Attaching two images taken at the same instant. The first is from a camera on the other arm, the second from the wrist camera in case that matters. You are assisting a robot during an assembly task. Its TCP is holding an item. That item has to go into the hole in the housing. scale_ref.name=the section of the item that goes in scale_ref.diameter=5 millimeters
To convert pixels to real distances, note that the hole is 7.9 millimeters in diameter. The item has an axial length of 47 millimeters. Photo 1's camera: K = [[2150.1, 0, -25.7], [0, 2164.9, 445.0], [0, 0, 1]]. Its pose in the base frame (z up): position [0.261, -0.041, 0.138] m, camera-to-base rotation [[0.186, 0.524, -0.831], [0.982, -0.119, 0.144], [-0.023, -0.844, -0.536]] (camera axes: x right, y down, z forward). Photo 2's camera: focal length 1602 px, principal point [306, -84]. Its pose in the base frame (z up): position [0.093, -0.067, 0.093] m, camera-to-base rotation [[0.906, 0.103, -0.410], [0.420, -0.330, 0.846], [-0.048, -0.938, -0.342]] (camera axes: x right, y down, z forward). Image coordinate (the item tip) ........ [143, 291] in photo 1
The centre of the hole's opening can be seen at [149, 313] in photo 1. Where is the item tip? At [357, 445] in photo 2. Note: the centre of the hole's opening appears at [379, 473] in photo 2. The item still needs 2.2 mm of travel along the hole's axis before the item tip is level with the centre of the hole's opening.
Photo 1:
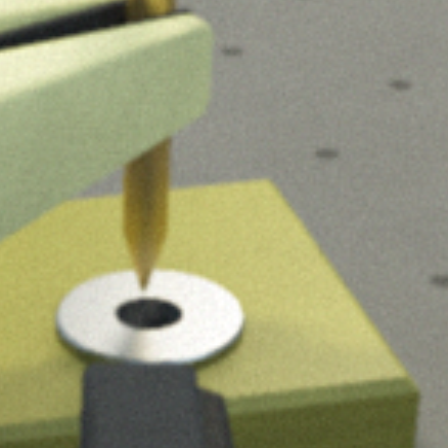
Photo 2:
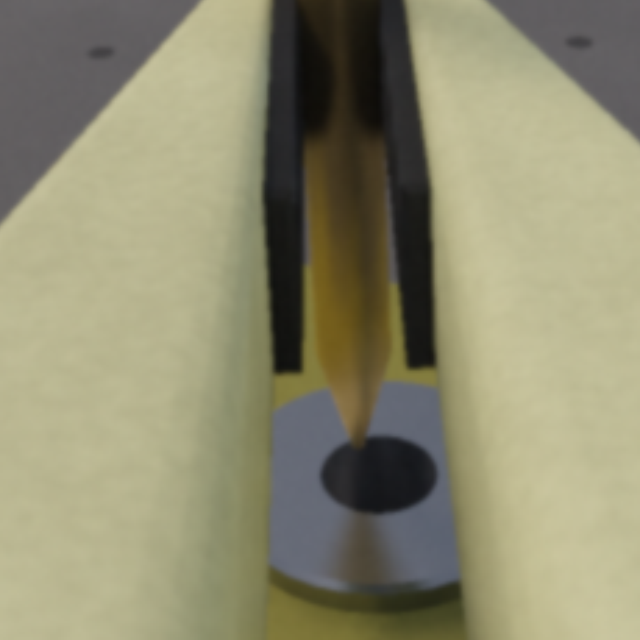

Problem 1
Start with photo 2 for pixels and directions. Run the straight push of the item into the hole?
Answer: No. Move the item 1 mm right. Then slide it straight in.

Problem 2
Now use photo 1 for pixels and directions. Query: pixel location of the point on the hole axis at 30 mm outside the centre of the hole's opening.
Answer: [155, 60]

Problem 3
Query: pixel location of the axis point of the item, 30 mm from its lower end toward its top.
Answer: [150, 35]

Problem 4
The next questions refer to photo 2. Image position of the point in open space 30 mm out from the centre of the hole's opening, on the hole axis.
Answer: [362, 69]

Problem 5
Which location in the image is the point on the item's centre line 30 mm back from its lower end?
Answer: [339, 34]

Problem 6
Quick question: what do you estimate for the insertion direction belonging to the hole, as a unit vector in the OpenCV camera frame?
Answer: [0.05, 0.94, 0.34]

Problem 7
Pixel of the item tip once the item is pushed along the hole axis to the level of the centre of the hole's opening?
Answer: [359, 472]

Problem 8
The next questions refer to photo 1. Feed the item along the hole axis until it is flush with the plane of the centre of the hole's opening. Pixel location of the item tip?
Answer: [143, 308]

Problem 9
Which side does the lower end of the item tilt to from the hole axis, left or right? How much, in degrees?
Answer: 0°
